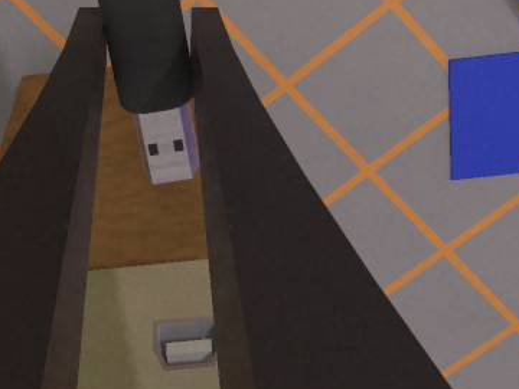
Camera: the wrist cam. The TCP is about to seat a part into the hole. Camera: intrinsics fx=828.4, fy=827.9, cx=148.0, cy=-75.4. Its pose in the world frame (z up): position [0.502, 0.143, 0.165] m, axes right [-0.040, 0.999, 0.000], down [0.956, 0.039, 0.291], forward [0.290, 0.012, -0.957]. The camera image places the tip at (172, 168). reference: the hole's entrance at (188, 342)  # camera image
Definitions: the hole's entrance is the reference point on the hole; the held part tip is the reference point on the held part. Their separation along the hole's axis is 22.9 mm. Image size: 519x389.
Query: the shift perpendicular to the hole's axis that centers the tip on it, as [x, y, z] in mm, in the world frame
[0.1, -0.4, 8.5]

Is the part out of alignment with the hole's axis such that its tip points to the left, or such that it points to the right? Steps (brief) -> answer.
Tip at (172, 168)
20 mm back along its center line: (147, 42)
If it were straight, that would be at (156, 41)
The difference has a component of 8.7 px to the left
At about 7.3 px/mm, that's 8.7 / 7.3 = 1.2 mm
Its tail end leans asin(1.2 / 20) = 3° that way, so its tip points to the right
Final answer: Right

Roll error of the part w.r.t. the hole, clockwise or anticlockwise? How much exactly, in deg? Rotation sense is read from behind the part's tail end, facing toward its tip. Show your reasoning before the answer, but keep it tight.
Across its tip, its midline runs from (144, 172) to (199, 164)
Matched to the hole, that would run from (144, 172) to (199, 164)
So it's rolled about 0°
Final answer: 0 deg

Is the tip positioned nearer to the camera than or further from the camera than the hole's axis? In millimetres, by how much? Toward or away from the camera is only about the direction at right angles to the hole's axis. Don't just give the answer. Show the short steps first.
Tip at (172, 168), hole at (188, 342)
Gap along the axis ≈ 22.9 mm
Pushed straight in, it lands at (188, 298)
Its miss has a component of 43.2 px further from the camera
Scale that way ≈ 5.08 px/mm
Offset = 43.2 / 5.08 = 8.5 mm
Final answer: Further, 8.5 mm

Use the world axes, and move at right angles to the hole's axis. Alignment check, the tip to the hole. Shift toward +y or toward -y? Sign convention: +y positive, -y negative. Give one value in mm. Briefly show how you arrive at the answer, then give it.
Move to the right ≈ -0.8 mm, along [-0.16, 0.99, -0.05]
Move further from the camera ≈ -8.5 mm, along [0.01, -0.05, -1.00]
y: -0.8 × 0.99 + -8.5 × -0.05 = -0.4 mm
Final answer: -0.4

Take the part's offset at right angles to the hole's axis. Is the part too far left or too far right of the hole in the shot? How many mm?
Right, 0.8 mm

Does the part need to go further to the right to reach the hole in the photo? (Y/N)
N

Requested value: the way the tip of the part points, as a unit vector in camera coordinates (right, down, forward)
[0.18, 0.94, 0.28]
